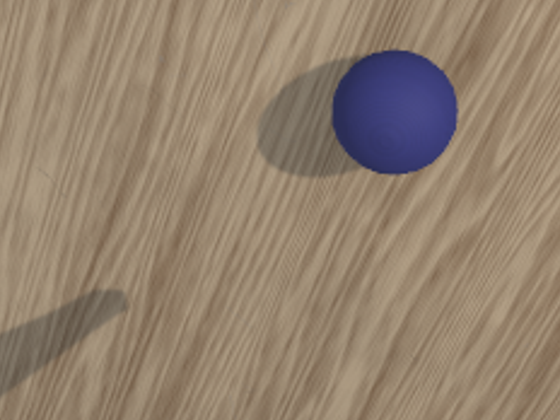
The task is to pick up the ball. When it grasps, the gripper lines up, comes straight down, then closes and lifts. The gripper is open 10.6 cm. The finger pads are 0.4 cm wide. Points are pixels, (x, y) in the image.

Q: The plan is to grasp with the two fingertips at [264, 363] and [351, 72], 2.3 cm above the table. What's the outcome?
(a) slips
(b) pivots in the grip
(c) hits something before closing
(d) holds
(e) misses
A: c
